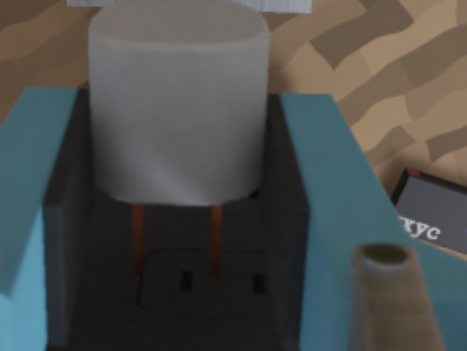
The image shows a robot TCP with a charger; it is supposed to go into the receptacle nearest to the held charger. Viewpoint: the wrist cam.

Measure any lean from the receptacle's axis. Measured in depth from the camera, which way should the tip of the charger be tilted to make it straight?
Toward the camera
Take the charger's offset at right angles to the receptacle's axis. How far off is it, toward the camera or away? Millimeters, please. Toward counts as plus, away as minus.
+5.7 mm
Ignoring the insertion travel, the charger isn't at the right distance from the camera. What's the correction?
Move it farther from the camera.
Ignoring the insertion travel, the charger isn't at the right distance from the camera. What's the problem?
It's too close to the camera.
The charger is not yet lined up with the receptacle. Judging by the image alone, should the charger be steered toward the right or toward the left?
Toward the right
